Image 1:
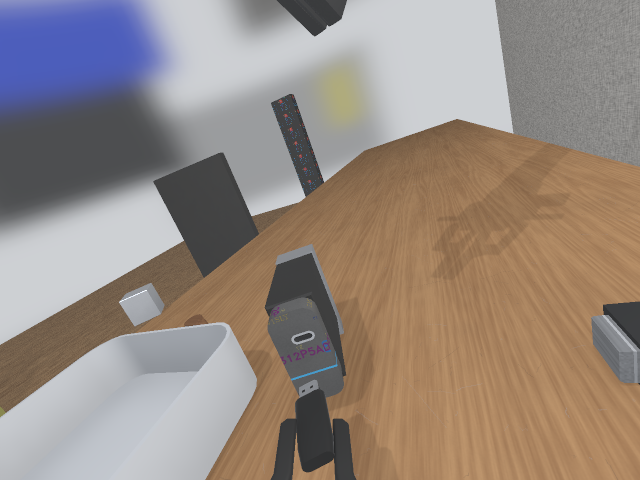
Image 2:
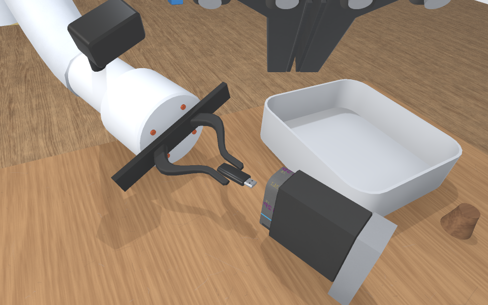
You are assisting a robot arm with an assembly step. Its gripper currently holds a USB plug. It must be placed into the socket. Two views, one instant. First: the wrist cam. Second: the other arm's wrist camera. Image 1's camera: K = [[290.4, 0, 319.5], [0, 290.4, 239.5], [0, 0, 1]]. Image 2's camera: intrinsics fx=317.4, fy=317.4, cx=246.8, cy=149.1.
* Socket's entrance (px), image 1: (303,337)
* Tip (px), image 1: (308,385)
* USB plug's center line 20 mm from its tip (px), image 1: (313,427)
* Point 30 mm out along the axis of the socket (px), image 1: (301,389)
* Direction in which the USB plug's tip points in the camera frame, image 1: [-0.14, -0.26, 0.96]
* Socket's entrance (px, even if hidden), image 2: (272,187)
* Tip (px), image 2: (254,185)
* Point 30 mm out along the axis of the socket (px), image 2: (240,166)
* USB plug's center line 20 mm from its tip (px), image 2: (232,173)
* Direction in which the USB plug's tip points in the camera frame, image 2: [0.83, 0.41, -0.38]
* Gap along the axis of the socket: 16.5 mm
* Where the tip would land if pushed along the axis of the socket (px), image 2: (271,196)
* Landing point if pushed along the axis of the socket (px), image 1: (308,357)

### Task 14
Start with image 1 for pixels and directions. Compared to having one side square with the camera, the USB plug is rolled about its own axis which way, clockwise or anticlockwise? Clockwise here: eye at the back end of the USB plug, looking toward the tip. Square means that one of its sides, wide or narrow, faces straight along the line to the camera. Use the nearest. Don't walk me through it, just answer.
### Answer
Anticlockwise

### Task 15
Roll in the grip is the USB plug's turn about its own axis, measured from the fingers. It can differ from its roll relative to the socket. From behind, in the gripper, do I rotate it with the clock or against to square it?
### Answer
with

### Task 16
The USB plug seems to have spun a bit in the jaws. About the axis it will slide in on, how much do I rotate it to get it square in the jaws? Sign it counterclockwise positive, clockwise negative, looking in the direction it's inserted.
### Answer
-27°

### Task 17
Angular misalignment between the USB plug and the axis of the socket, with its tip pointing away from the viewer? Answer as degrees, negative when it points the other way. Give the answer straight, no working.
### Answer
2

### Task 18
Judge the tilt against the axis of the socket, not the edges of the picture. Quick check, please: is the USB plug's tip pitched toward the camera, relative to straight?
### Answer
No

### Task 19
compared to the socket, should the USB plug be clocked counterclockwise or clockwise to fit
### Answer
clockwise

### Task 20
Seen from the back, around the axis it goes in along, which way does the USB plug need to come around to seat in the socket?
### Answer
Clockwise

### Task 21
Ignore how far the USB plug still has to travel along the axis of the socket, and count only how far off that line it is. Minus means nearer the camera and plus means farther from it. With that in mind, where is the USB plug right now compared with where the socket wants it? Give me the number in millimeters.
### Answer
+10.9 mm

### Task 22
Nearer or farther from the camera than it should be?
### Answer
farther

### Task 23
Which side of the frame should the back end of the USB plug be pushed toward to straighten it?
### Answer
Left

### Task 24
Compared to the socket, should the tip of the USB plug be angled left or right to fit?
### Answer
Right.

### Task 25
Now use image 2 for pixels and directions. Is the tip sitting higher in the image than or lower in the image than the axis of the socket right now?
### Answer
Lower

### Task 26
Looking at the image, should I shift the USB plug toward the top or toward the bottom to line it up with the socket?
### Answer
Shift it toward the top of the image.
